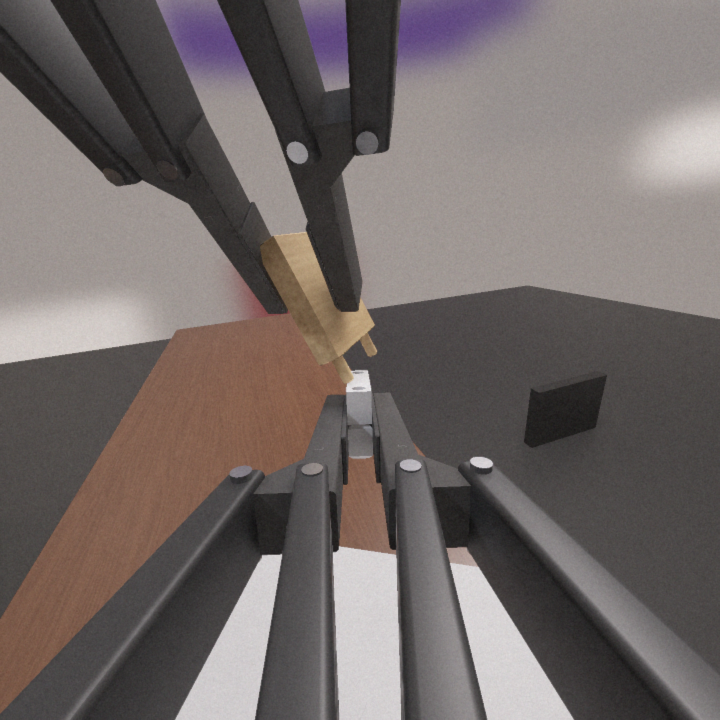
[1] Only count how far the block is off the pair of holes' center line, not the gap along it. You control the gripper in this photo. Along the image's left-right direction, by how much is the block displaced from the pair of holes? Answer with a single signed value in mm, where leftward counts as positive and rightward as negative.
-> -1.7 mm
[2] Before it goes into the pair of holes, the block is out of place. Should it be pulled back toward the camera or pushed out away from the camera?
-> Pulled back
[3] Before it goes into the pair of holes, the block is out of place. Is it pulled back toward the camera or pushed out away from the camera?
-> Pushed out
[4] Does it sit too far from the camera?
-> Yes.
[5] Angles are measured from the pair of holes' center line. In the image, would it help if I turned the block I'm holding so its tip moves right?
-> No
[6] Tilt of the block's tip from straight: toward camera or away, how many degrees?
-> Away, 2.5°
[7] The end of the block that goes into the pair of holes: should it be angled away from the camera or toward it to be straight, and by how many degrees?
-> Toward the camera, 2.5°
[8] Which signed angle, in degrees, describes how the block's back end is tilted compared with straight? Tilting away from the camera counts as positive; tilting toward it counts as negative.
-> -2.5°
